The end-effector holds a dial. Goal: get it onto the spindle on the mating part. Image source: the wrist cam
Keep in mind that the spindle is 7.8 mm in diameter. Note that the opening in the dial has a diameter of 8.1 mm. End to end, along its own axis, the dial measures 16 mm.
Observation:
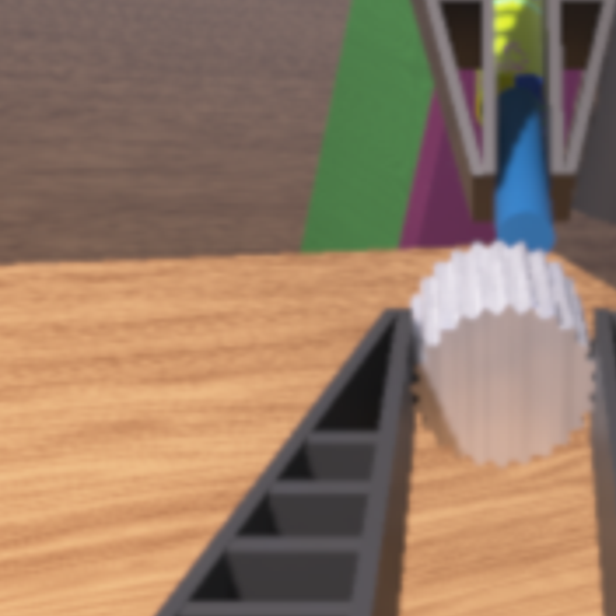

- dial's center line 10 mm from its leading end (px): (501, 361)
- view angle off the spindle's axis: 27°
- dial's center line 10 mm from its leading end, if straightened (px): (497, 362)
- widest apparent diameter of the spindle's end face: 58 px
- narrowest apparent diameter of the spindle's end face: 51 px
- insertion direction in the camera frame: [-0.04, -0.39, 0.92]
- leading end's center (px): (495, 318)
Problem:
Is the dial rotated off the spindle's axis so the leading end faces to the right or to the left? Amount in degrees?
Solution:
3° left
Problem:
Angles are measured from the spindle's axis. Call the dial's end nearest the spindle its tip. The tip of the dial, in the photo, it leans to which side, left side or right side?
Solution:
left
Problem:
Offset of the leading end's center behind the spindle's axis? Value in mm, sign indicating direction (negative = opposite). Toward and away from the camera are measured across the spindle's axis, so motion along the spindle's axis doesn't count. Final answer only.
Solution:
-0.8
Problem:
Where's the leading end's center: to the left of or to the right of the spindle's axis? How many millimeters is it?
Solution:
4.2 mm left
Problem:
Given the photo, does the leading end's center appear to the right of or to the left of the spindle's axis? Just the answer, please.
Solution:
left
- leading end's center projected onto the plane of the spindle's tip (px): (493, 234)
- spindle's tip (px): (525, 237)
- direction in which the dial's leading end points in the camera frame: [-0.09, -0.38, 0.92]
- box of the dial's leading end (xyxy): [416, 247, 574, 386]
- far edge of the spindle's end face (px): (526, 263)
